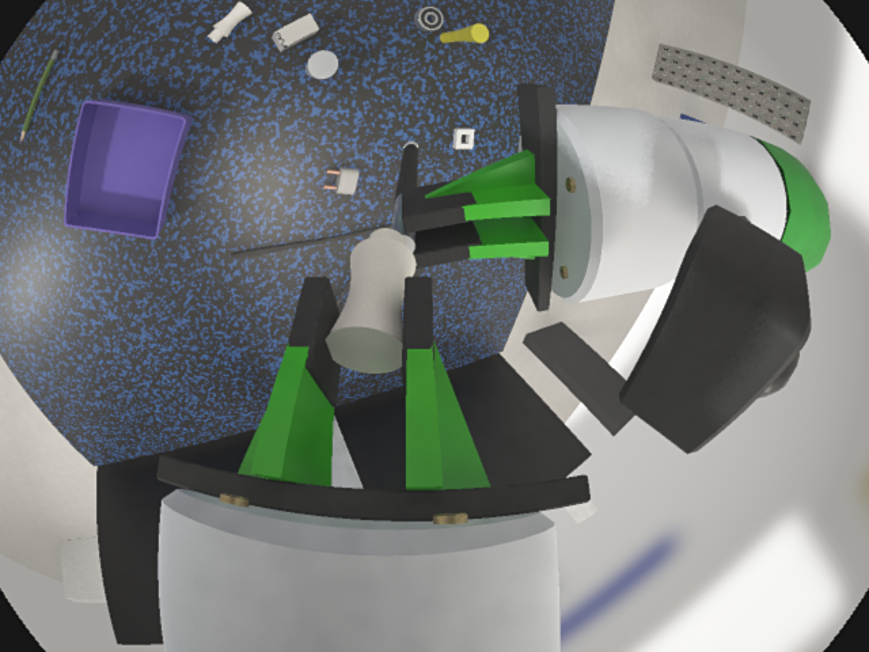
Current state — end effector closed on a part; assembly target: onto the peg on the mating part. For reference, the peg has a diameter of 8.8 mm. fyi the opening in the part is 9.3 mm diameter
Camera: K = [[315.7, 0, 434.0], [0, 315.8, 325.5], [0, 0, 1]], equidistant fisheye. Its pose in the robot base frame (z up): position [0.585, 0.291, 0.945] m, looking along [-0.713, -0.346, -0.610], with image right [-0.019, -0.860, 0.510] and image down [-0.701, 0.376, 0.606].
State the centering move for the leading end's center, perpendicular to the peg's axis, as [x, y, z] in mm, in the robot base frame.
[-2.0, -4.3, 2.3]
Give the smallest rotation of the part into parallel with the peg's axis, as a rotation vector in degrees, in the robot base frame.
[4, 6, -3]
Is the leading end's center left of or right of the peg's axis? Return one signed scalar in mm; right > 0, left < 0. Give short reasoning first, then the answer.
Leading end at x=387, y=243, peg at x=402, y=246
Gap along the axis ≈ 0.9 mm
Pushed straight on, it lands at x=387, y=242
Its miss has a component of 15.2 px left
Scale that way ≈ 2.94 px/mm
Offset = 15.2 / 2.94 = 5.2 mm
Answer: -5.2
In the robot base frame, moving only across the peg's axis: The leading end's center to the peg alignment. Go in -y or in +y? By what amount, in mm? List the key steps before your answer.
Move right ≈ 5.2 mm, along [-0.19, -0.86, 0.47]
Move away from the camera ≈ 1.0 mm, along [-0.98, 0.17, -0.09]
y: 5.2 × -0.86 + 1.0 × 0.17 = -4.3 mm
Answer: -y, 4.3 mm
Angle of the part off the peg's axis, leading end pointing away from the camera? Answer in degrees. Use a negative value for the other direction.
-7
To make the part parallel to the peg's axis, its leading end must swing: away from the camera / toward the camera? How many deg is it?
away, 7°
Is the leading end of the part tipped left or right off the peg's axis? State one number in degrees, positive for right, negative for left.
2
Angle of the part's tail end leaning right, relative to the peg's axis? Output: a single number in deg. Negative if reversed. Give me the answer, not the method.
-2
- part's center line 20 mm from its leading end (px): x=378, y=285
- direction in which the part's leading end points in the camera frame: [0.02, -0.79, 0.61]
